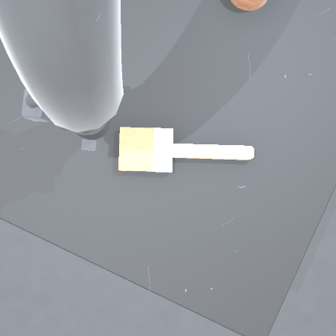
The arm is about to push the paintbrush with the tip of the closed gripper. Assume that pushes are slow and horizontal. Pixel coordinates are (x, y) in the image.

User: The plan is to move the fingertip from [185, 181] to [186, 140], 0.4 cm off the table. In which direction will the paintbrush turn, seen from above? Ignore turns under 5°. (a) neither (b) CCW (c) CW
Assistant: b
